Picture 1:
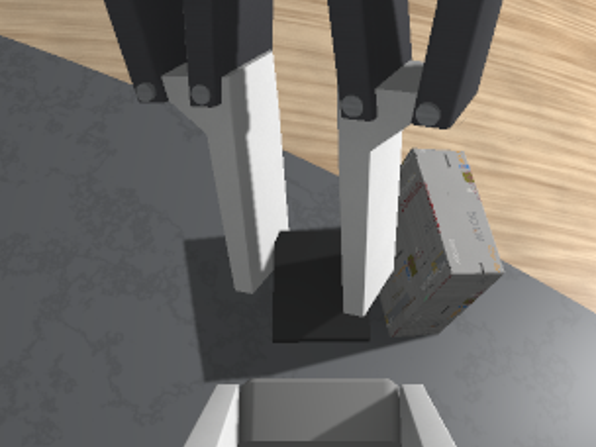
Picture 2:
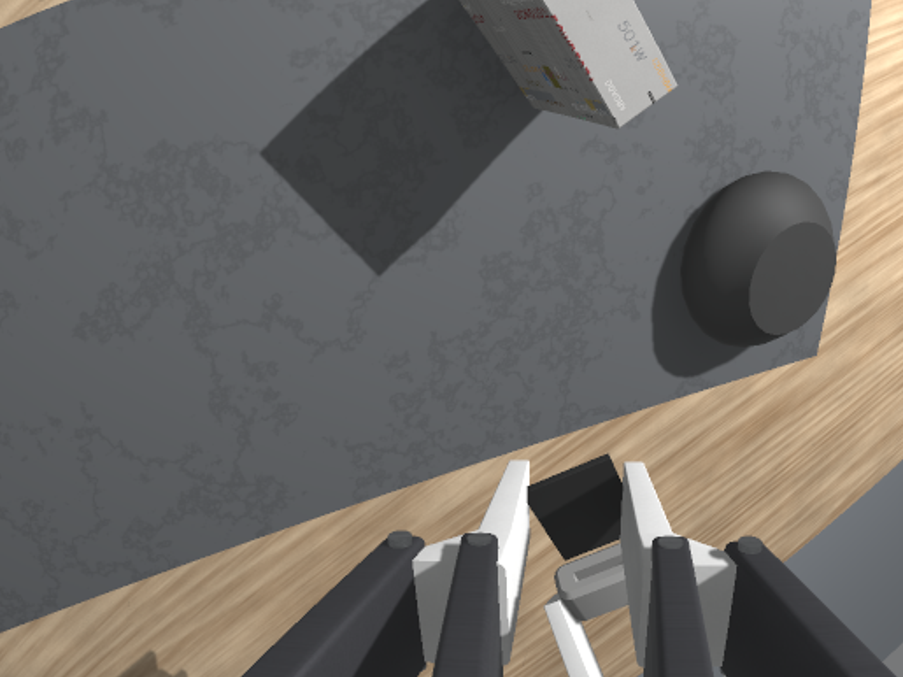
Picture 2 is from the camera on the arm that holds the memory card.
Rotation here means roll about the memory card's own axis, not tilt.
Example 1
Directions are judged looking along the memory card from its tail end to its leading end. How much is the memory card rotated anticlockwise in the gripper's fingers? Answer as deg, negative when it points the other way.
+13
